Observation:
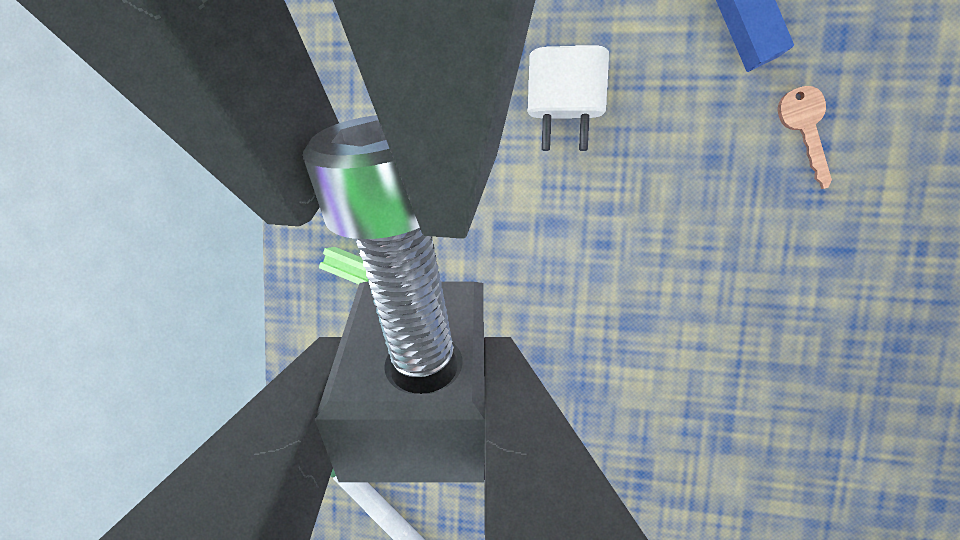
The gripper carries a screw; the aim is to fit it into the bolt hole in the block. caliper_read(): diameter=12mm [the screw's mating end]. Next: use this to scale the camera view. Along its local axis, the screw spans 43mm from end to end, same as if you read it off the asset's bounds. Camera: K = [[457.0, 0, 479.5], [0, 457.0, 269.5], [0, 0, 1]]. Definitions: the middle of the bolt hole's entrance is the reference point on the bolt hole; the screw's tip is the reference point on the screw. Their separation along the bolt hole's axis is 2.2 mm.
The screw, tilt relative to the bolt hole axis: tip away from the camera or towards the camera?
towards
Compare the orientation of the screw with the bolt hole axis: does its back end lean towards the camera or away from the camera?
away
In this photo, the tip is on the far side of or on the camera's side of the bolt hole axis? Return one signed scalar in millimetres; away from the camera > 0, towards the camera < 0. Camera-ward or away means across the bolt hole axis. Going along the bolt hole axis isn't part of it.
0
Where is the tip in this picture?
[422, 354]
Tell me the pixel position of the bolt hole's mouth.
[423, 362]
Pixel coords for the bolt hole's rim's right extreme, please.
[457, 358]
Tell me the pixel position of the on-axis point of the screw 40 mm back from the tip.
[374, 152]
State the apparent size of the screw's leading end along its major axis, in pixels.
61 px
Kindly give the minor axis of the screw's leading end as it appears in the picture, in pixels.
42 px
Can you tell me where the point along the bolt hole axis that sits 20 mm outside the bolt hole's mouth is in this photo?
[414, 282]
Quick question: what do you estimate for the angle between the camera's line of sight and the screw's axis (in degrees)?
45.9°
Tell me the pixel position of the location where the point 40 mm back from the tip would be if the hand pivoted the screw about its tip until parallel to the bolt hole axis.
[400, 156]
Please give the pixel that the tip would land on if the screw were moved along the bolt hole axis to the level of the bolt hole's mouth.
[423, 362]
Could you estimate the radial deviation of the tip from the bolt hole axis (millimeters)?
0 mm
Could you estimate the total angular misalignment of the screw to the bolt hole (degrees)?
6.2°
